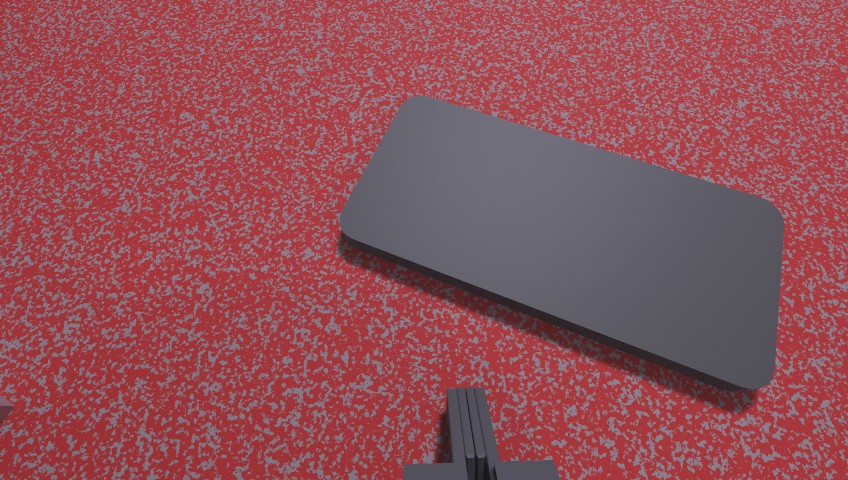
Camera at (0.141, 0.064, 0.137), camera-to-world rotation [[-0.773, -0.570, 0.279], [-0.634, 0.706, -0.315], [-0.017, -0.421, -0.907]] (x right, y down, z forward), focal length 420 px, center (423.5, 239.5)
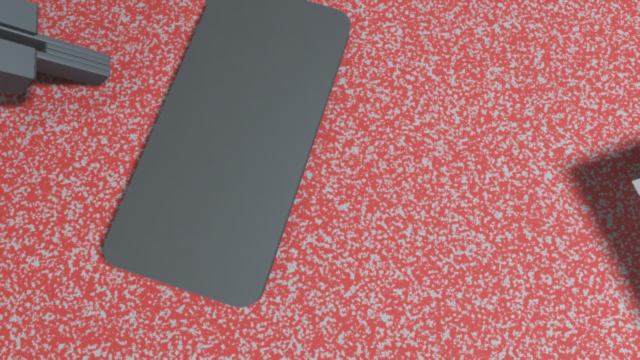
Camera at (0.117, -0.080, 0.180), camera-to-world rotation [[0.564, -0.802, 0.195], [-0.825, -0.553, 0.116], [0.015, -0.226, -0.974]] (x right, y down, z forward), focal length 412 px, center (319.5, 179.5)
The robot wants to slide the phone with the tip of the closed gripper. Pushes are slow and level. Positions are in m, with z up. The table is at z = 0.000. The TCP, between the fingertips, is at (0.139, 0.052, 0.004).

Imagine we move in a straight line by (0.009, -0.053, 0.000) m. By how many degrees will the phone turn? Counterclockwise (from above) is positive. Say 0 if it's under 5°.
0
